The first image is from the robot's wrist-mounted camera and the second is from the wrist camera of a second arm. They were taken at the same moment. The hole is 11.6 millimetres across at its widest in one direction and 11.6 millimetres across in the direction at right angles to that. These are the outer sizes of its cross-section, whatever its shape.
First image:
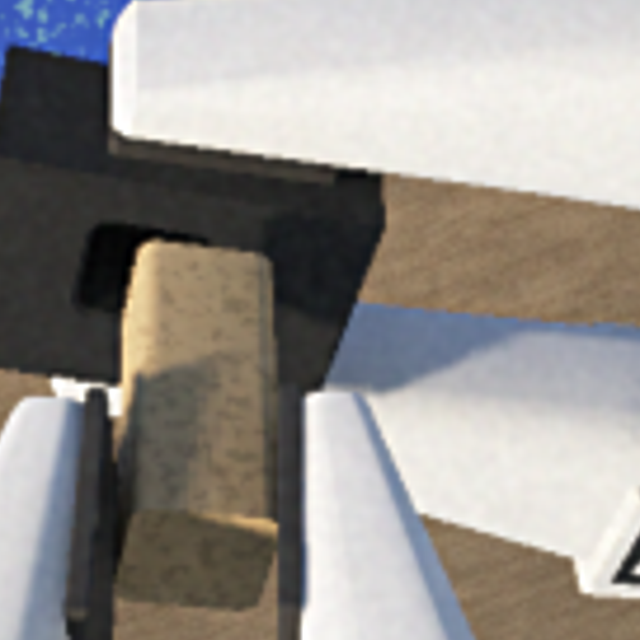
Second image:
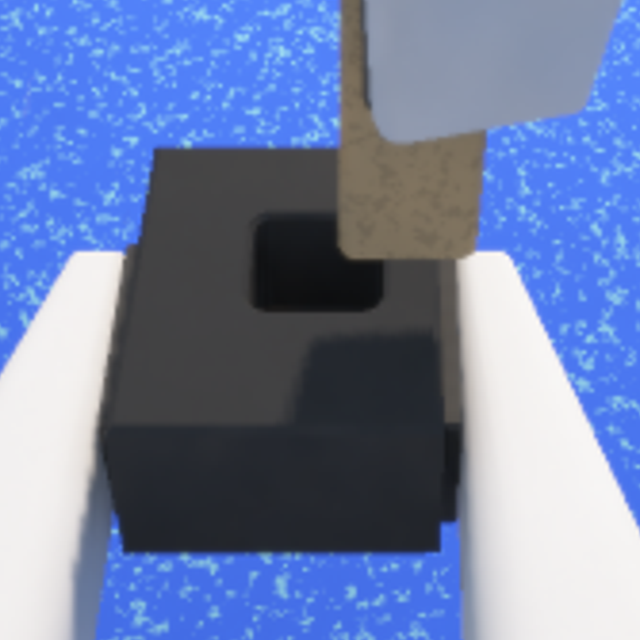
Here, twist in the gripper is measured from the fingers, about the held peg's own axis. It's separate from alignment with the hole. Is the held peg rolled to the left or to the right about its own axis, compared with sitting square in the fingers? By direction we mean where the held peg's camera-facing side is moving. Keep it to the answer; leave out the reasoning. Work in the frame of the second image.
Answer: Left
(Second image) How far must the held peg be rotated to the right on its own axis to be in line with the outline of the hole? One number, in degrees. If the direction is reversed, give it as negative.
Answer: -2
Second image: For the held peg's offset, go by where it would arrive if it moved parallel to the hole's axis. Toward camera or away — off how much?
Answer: 3 mm toward the camera.
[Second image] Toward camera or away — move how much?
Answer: 3 mm away from the camera.
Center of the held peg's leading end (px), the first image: (196, 294)
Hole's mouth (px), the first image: (148, 278)
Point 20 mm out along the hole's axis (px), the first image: (134, 449)
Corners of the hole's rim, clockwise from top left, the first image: (96, 221), (225, 245), (198, 332), (73, 310)
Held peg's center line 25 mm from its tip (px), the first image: (196, 527)
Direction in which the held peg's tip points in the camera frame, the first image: [-0.07, -0.67, 0.74]
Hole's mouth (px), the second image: (316, 259)
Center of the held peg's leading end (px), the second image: (406, 210)
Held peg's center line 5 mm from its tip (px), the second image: (408, 166)
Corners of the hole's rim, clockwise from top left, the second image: (254, 214), (383, 214), (382, 307), (245, 307)
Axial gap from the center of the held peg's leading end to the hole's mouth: 9 mm
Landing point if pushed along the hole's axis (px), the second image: (405, 284)
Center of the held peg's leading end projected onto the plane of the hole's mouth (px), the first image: (200, 224)
